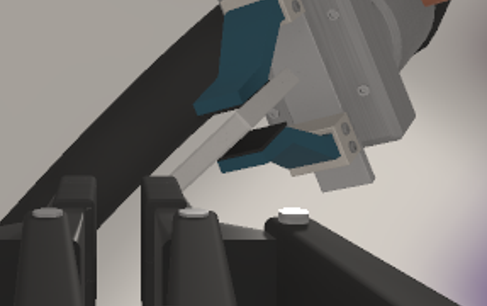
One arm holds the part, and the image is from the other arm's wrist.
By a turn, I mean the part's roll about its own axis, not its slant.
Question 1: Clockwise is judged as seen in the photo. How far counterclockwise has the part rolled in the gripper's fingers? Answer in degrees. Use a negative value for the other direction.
25
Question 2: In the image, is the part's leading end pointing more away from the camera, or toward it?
toward
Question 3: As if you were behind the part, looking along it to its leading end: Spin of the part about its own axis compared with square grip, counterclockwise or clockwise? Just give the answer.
clockwise
